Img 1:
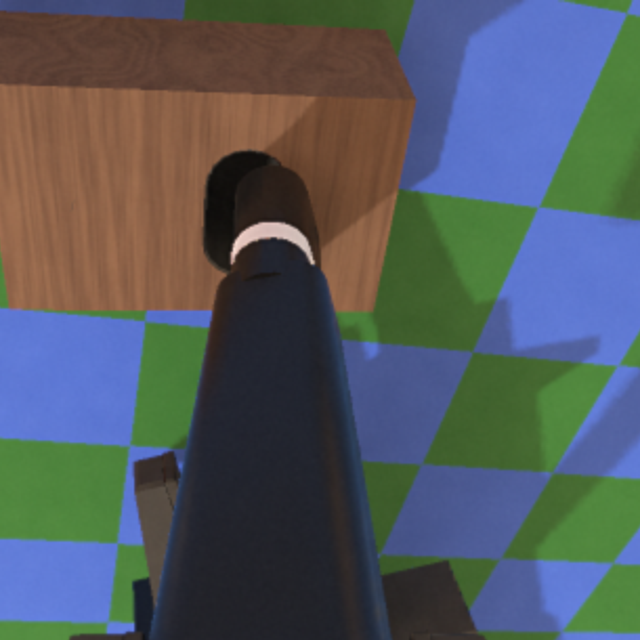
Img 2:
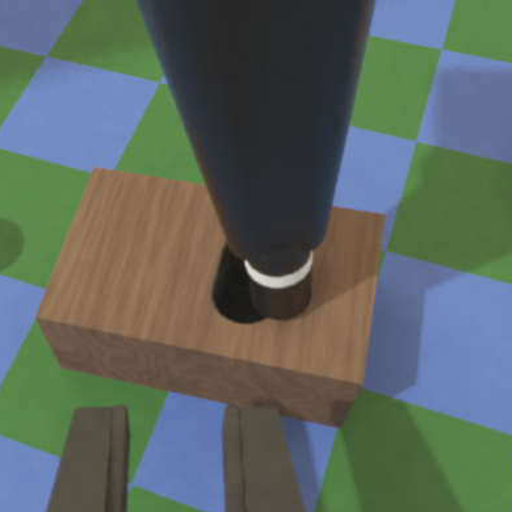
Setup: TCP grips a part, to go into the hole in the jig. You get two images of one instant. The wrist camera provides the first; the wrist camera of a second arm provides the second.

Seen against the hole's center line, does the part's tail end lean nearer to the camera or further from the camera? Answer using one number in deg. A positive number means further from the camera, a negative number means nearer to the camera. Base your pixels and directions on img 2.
-4.1
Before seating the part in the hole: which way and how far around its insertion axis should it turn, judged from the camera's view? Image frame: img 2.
clockwise 19.0°
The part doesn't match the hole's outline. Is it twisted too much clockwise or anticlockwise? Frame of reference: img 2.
anticlockwise
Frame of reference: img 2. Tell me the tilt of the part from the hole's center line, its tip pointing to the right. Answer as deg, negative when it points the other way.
+6.4
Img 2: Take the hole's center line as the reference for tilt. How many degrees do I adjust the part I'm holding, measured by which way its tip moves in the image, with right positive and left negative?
-6.4°
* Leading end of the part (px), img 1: (279, 219)
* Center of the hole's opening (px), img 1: (245, 216)
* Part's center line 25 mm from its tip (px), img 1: (279, 323)
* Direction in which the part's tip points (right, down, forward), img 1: [0.00, -0.80, 0.60]
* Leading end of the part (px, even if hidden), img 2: (277, 274)
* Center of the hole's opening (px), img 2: (250, 273)
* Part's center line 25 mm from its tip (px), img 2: (271, 203)
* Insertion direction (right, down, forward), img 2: [0.06, 0.47, 0.88]
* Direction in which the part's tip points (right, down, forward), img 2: [0.18, 0.42, 0.89]
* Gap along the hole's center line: 1 mm
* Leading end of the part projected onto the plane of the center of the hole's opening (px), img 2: (277, 277)
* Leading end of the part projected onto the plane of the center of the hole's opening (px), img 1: (278, 215)
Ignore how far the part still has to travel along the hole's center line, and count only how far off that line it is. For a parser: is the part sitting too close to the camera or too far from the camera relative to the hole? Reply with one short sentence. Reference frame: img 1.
It is too far from the camera.
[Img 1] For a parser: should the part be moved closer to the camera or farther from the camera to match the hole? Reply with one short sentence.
It should be moved closer to the camera.
